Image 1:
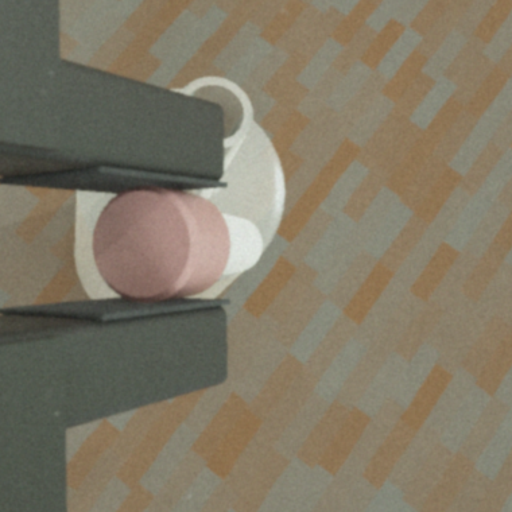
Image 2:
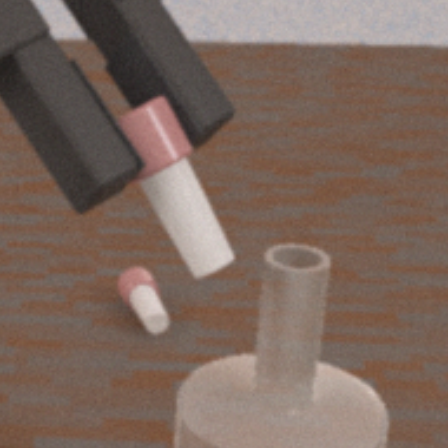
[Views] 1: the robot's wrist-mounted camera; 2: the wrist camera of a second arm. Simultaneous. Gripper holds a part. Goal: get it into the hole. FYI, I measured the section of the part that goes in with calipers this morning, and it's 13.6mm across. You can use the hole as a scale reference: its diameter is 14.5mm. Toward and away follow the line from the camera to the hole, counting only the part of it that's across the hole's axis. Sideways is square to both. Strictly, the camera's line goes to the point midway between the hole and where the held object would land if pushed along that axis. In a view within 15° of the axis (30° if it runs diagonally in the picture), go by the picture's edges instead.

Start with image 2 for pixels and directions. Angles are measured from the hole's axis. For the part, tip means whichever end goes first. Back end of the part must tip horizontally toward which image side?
Right
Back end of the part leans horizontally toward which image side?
Left
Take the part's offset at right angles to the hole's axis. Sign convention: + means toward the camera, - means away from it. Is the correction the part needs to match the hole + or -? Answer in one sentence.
The correction is -.
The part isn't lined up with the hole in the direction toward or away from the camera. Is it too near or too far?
Too near
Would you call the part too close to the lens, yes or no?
Yes
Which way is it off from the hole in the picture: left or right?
Left
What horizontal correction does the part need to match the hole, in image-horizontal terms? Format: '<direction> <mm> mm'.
right 22.4 mm
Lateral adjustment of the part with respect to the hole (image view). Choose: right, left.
Right
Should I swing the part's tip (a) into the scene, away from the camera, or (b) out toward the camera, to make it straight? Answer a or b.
a
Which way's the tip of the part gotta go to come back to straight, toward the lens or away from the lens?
Away
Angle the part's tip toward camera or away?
away
